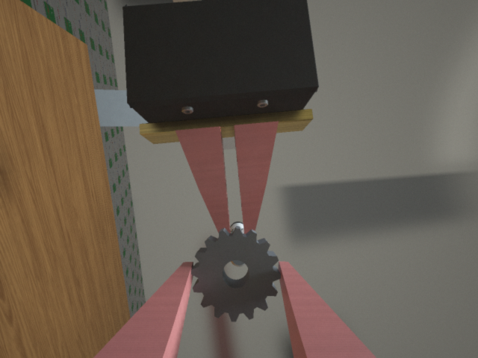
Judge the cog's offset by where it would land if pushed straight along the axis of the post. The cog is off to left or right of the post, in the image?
Left
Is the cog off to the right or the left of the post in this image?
The left
